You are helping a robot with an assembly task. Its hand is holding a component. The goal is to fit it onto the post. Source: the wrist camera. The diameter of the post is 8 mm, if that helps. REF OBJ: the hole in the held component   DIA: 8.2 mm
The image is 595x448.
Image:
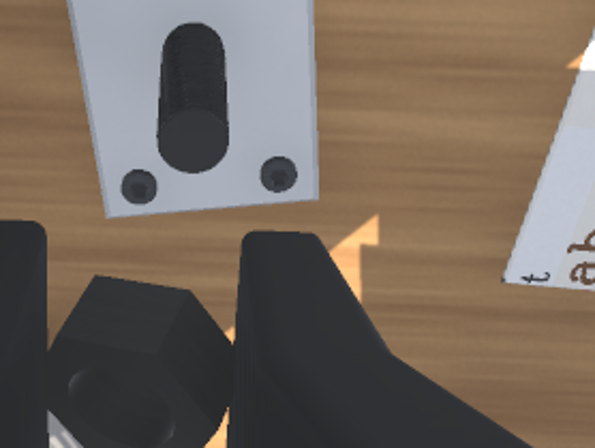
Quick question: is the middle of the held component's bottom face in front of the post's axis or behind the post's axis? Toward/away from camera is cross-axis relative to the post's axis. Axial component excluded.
in front
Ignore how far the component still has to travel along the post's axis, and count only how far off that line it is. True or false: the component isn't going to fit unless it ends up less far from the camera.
False
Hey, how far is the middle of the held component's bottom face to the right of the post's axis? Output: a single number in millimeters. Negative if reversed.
-2.8
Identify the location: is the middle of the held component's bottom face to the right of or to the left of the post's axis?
left
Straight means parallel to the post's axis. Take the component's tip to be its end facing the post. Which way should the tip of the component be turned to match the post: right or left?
Left
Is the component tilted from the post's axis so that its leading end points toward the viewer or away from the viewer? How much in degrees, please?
toward, 7.9°
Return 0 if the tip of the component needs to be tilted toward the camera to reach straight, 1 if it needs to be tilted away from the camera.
1
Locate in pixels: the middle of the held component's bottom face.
(156, 343)
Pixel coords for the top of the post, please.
(192, 143)
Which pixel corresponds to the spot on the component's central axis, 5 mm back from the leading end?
(130, 390)
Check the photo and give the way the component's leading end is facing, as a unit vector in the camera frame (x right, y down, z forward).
[0.37, -0.67, 0.65]
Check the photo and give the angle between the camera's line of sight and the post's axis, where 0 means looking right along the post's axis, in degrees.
28.8°
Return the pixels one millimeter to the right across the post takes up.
9.3
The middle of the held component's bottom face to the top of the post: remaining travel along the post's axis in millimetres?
38.4 mm
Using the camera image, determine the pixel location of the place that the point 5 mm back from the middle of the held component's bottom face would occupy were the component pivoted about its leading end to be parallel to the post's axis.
(153, 388)
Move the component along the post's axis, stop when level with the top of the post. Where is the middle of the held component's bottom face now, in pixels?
(167, 107)
